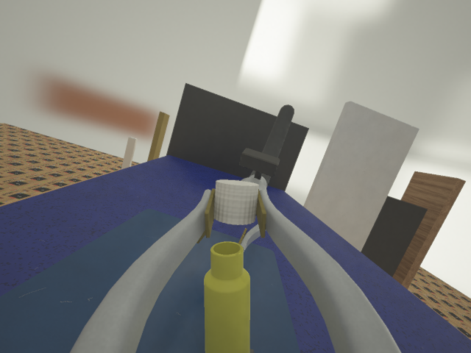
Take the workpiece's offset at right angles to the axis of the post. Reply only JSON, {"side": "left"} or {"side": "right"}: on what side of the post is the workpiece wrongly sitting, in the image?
{"side": "right"}

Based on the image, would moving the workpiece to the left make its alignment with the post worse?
No

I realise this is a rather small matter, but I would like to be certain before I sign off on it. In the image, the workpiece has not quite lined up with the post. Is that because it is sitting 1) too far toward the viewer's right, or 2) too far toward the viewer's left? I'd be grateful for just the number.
1

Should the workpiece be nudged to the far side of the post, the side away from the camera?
Yes

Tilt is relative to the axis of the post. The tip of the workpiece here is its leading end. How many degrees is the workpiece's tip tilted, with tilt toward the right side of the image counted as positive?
-5°

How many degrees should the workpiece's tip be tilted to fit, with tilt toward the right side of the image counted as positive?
5°

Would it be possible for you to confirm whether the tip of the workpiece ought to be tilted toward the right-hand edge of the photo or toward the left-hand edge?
It ought to be tilted toward the right-hand edge.
